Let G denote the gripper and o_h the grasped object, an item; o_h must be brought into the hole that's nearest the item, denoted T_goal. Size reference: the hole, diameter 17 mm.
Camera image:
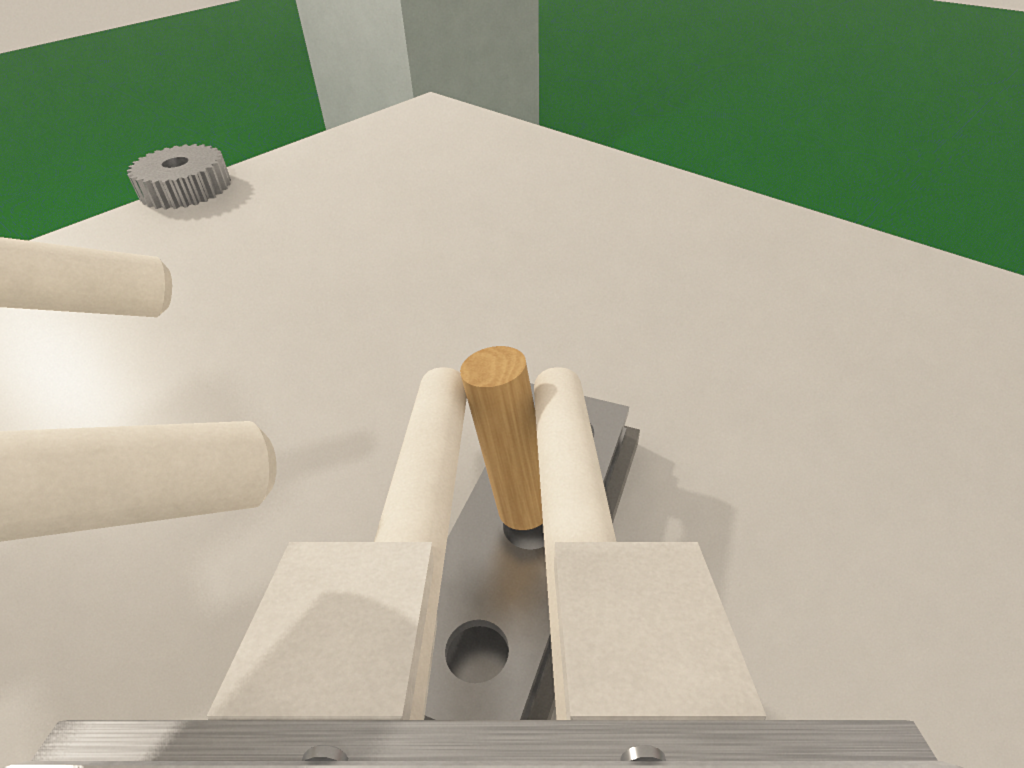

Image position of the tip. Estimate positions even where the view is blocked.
(525, 507)
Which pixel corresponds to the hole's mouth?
(530, 525)
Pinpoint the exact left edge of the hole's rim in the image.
(502, 526)
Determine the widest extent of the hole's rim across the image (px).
55
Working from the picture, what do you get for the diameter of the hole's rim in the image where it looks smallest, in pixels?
46
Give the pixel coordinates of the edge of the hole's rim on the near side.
(531, 549)
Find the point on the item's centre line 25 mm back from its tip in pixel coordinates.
(512, 448)
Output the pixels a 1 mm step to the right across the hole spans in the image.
3.2
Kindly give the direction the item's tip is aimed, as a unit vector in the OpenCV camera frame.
[0.16, 0.77, 0.62]
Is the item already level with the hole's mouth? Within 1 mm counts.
No
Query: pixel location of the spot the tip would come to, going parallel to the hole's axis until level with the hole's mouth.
(526, 523)
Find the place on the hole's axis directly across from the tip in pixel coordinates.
(529, 509)
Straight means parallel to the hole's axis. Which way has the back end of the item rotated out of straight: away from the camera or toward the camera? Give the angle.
Away from the camera, 4°
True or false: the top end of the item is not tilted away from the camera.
False
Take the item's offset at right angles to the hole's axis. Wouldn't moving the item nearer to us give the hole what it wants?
Yes
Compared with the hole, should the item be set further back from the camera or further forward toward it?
Further forward
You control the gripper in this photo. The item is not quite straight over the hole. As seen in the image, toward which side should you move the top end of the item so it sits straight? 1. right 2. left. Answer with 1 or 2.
1
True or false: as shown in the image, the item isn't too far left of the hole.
False
